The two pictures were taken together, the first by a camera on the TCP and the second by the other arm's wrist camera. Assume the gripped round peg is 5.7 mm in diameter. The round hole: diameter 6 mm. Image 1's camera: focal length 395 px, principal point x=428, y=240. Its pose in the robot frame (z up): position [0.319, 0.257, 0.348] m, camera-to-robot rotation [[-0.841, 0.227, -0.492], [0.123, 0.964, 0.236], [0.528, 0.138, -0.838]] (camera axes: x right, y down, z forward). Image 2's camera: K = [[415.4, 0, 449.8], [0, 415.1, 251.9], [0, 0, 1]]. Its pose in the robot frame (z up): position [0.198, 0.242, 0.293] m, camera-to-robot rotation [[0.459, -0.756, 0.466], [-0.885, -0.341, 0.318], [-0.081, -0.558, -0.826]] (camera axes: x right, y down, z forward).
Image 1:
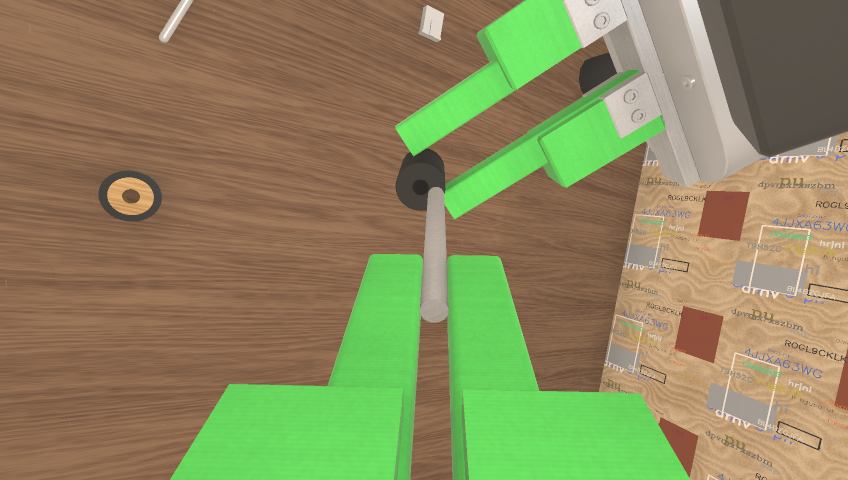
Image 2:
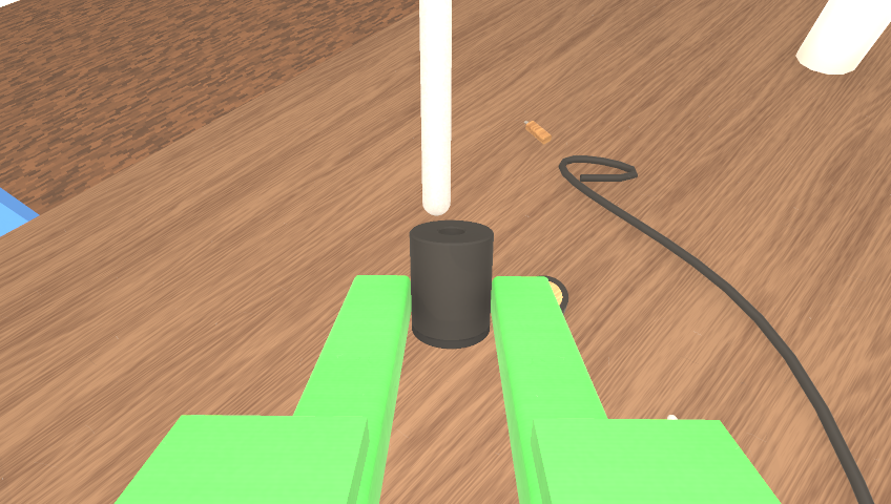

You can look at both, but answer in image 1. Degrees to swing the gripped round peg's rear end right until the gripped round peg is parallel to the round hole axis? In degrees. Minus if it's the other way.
0
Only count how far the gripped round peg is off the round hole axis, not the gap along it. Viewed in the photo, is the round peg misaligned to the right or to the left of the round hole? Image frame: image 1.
Right
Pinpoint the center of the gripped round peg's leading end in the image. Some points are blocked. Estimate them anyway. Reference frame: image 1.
x=436, y=192
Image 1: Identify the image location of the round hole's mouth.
x=420, y=187
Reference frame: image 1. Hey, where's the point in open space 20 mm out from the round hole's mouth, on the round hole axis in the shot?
x=417, y=207
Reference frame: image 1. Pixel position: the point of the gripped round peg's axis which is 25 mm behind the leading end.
x=435, y=219
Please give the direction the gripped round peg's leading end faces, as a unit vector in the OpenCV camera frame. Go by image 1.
[0.02, -0.44, 0.90]
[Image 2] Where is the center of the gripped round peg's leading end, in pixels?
x=436, y=215
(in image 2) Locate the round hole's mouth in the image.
x=451, y=230
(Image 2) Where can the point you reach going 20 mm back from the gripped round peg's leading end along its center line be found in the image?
x=436, y=112
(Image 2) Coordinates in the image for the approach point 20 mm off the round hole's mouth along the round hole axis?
x=452, y=136
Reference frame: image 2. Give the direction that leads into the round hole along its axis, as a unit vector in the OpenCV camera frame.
[-0.01, 0.94, 0.33]
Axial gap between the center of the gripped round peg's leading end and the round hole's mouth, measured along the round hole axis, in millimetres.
4.8 mm
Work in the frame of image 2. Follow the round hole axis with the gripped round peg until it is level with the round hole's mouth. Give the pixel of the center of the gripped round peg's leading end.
x=436, y=237
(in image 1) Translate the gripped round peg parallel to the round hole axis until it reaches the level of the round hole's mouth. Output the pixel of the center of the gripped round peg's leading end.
x=436, y=188
